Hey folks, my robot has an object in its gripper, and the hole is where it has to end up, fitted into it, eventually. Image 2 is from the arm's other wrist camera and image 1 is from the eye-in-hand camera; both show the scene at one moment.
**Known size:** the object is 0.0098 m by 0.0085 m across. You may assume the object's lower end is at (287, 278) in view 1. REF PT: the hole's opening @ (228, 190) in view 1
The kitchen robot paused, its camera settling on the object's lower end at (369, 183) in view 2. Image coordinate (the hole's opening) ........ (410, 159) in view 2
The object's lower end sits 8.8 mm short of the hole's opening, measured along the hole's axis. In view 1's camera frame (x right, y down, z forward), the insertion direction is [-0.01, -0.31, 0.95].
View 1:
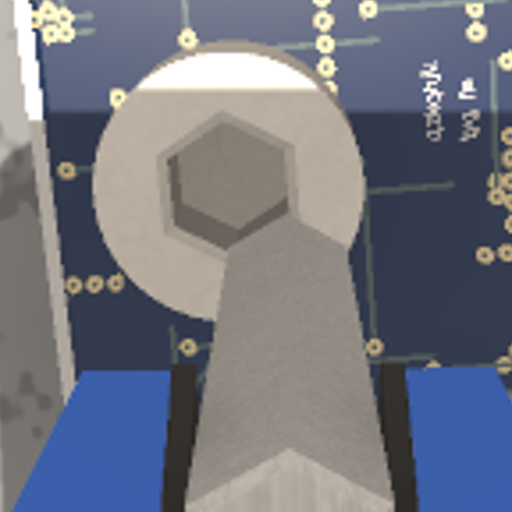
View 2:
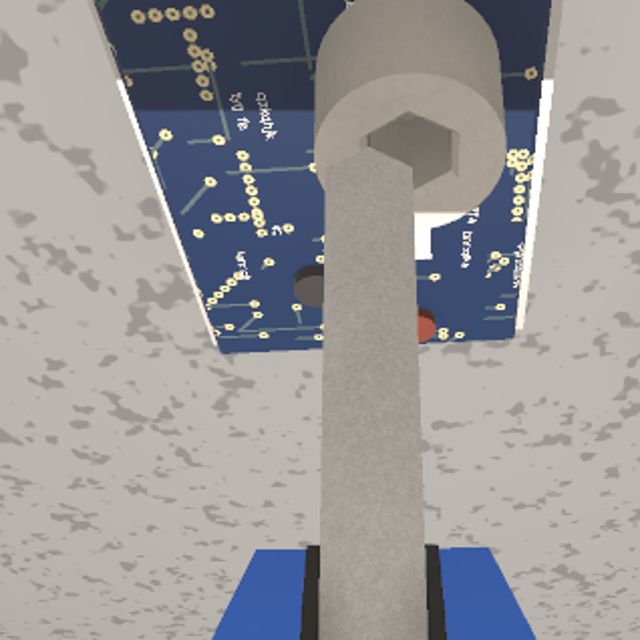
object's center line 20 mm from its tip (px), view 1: (288, 346)
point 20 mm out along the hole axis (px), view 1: (218, 237)
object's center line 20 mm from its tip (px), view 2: (370, 346)
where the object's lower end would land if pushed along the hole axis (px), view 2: (368, 119)
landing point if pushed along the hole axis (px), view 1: (287, 255)

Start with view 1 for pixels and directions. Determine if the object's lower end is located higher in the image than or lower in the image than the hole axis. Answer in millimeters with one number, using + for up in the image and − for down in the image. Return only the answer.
-5.1

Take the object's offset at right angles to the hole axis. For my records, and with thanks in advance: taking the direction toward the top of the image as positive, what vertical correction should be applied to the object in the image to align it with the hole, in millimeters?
+5.1 mm

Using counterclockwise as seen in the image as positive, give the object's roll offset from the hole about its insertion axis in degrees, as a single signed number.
-4

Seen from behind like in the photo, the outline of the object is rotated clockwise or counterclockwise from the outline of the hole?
clockwise

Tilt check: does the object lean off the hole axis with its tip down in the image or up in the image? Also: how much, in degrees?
0°
